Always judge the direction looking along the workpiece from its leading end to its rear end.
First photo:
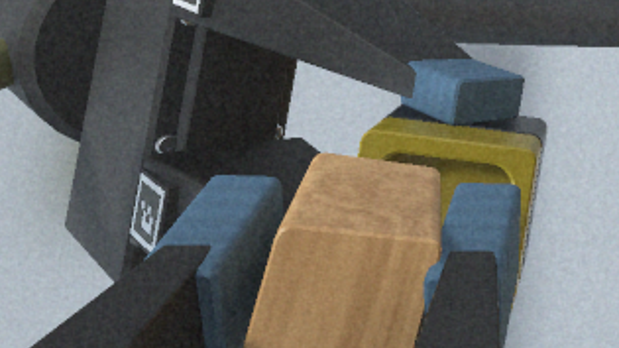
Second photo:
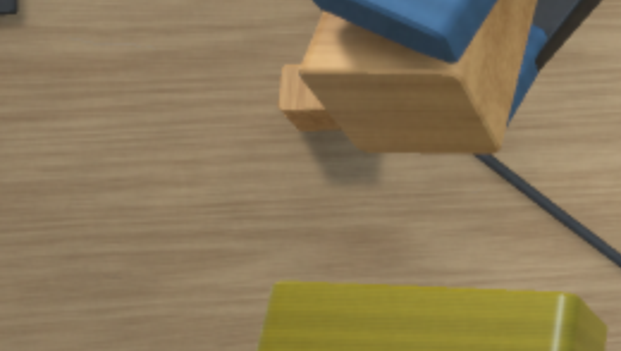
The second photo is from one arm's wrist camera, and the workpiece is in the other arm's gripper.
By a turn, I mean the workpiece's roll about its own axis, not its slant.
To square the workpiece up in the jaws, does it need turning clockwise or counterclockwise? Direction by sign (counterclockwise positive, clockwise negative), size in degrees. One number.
-11
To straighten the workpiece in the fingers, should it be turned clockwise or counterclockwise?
clockwise
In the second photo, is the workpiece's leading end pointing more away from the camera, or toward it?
toward
